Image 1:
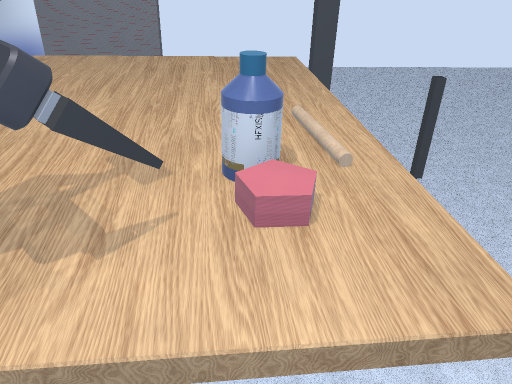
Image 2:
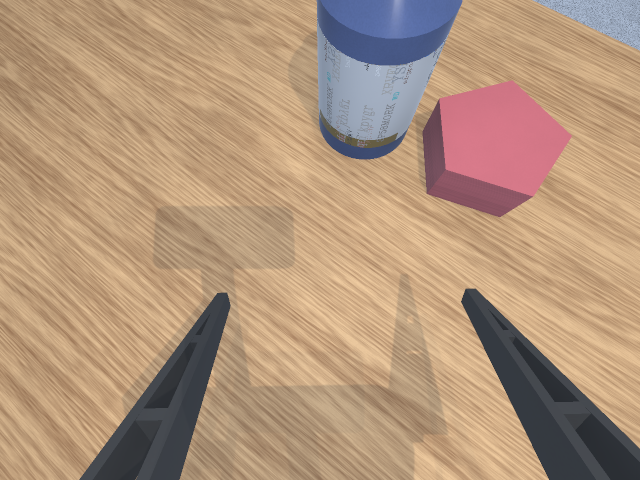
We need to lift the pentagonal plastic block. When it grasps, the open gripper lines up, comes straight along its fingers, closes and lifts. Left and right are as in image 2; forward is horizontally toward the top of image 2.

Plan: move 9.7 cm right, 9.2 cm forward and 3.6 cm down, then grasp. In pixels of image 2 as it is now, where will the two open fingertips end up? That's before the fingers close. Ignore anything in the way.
(412, 157) and (572, 153)

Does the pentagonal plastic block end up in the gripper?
Yes

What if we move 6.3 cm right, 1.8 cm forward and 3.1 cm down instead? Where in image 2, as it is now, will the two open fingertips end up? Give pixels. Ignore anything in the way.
(364, 271) and (549, 267)

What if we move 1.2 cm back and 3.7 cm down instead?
(247, 327) and (435, 324)

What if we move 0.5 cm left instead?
(217, 299) and (451, 295)

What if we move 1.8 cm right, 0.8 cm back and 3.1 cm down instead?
(280, 320) and (473, 316)

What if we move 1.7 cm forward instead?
(232, 261) and (458, 257)

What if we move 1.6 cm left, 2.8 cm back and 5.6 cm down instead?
(226, 355) and (398, 352)

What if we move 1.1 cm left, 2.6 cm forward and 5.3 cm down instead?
(241, 264) and (402, 261)
